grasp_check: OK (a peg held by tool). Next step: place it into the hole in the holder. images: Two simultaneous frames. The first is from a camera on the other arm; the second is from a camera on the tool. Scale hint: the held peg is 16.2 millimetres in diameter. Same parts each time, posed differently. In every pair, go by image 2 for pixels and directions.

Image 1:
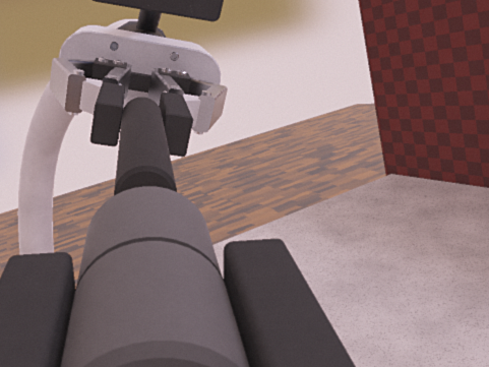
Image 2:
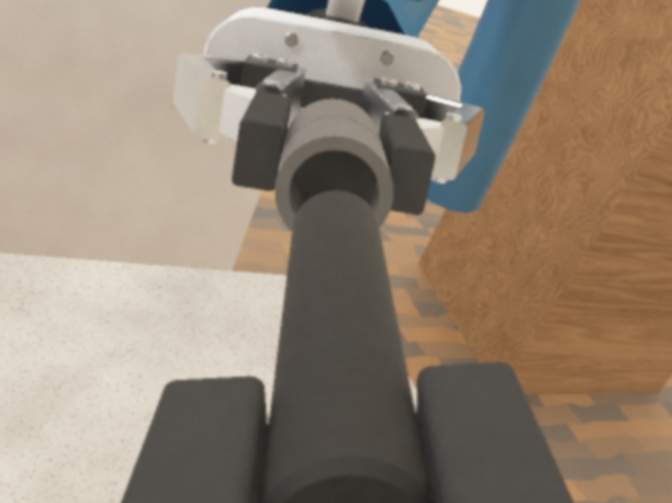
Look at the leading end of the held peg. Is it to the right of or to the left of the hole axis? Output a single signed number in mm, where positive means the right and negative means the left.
0

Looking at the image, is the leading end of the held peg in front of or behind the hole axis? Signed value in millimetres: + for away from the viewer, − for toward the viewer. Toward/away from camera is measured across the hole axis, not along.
0
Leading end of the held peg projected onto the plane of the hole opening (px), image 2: [334, 193]
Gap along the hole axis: 22 mm

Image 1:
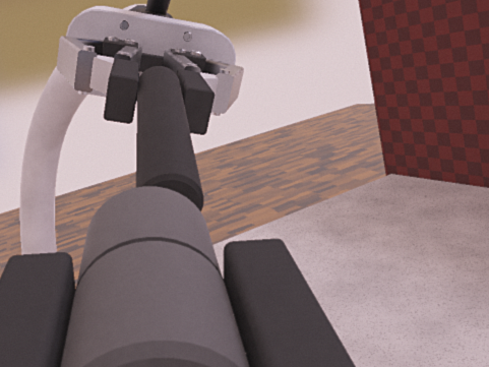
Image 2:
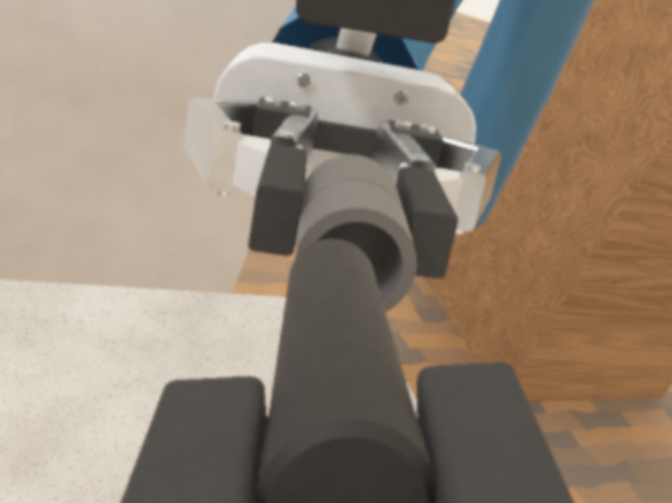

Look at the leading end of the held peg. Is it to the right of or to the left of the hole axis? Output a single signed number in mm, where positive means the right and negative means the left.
-5

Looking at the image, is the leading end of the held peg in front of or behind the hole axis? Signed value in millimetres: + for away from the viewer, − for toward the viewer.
-3
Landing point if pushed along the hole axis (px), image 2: [331, 253]
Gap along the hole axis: 13 mm

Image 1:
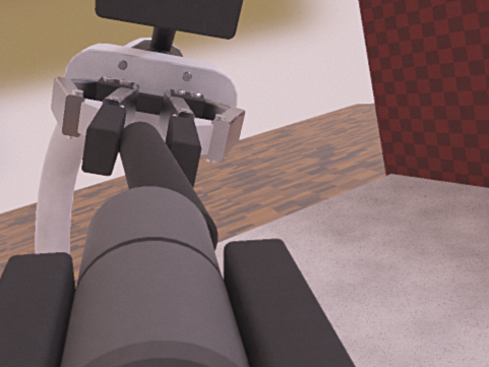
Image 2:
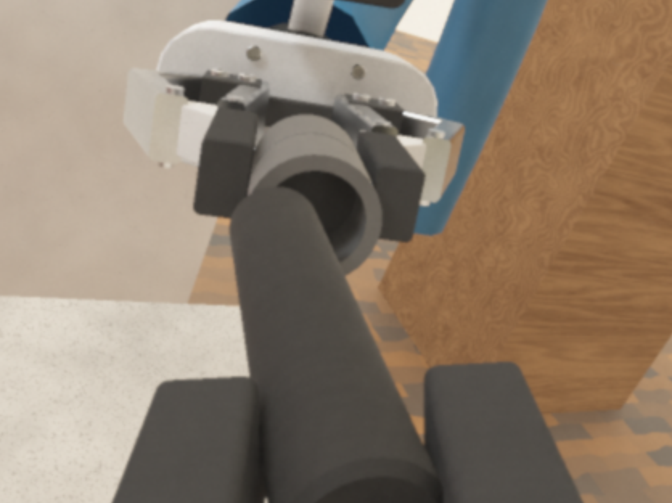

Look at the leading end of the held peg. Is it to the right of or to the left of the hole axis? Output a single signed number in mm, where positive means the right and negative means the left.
-8
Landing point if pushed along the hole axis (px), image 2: [273, 224]
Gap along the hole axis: 1 mm

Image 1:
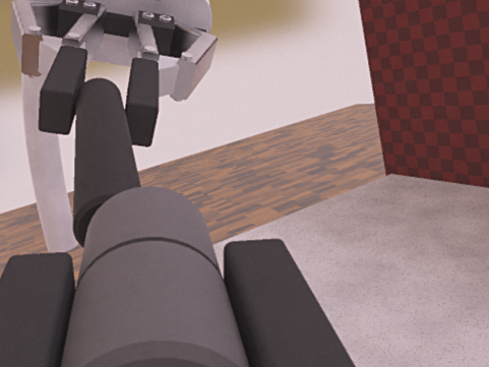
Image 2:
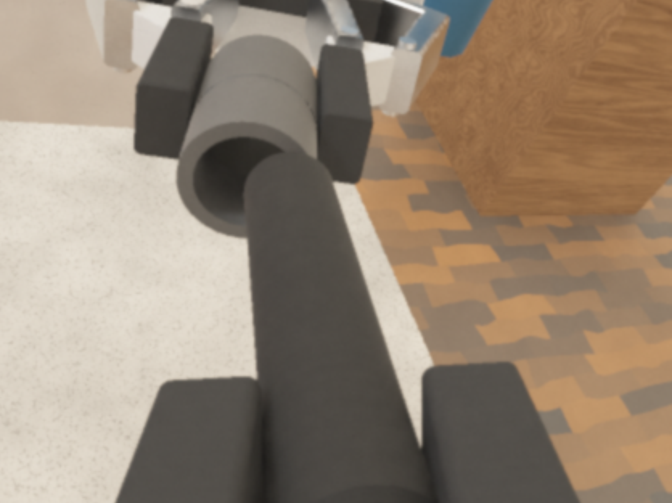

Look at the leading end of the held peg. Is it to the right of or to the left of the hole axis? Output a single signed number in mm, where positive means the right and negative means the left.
+8

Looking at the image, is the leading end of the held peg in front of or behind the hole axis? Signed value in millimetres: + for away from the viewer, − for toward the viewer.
-1
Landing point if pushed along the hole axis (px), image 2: [289, 180]
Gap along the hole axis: 3 mm

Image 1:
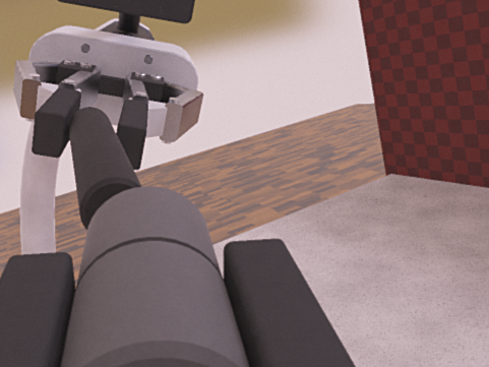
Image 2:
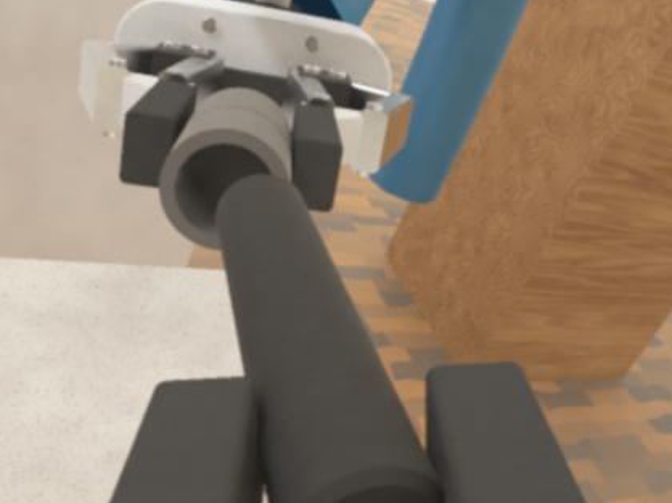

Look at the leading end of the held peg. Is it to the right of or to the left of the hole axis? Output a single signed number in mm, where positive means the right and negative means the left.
+7
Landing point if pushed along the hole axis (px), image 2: [263, 191]
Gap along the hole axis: 13 mm

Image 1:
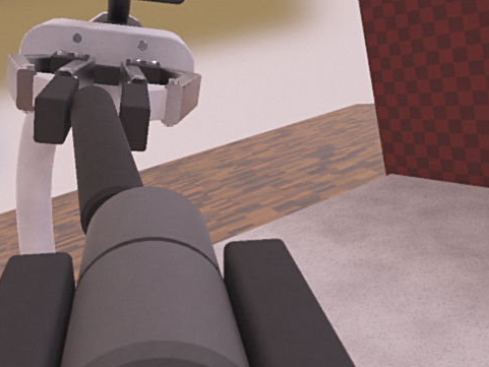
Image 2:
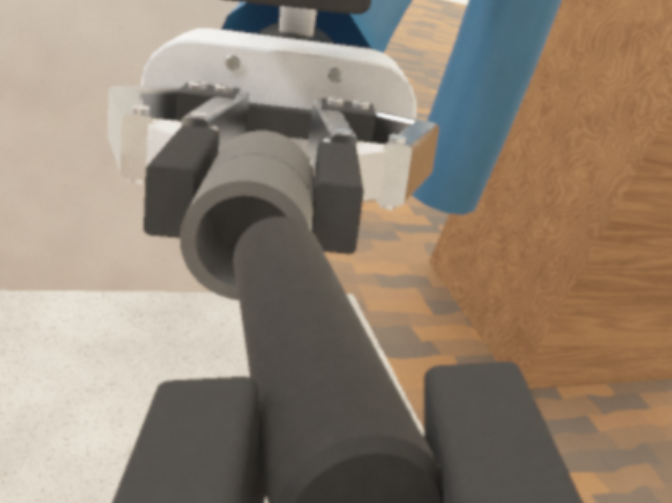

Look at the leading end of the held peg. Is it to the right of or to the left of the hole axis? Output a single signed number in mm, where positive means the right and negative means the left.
+6

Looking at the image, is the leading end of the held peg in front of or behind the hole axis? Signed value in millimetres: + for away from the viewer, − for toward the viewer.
-2
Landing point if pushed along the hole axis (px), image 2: [279, 240]
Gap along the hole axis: 8 mm
